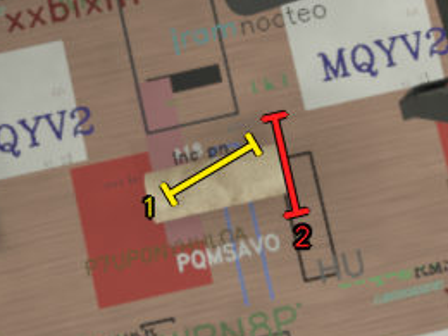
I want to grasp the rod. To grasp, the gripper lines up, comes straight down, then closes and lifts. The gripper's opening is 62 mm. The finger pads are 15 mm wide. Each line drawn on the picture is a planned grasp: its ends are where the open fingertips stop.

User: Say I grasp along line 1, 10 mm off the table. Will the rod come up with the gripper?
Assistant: No
